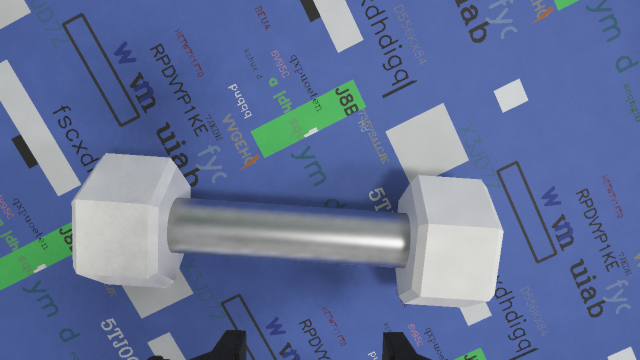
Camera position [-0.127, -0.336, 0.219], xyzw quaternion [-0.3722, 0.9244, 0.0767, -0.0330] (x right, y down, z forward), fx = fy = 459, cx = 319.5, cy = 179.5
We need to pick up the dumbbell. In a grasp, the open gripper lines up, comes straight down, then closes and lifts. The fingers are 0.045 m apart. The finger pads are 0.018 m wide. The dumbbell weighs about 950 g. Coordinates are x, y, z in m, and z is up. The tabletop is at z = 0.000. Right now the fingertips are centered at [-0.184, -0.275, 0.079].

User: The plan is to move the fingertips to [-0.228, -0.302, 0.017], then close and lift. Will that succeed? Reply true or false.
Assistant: false

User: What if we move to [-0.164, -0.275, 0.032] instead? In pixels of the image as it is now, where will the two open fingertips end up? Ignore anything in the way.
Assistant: [228, 265] and [333, 266]

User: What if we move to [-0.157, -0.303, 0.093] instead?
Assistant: [234, 257] and [390, 259]
